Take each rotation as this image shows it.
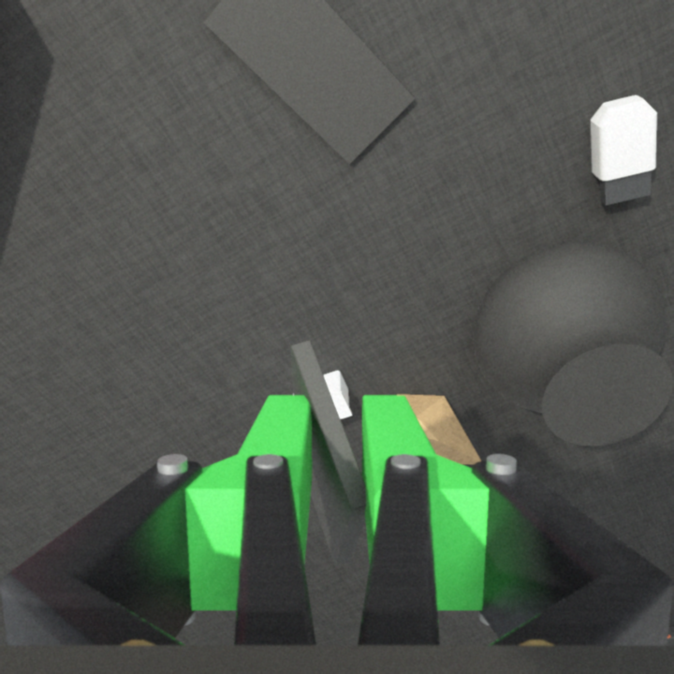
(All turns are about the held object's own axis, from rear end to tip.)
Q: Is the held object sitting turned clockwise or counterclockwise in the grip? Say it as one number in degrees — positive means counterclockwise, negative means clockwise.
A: 20
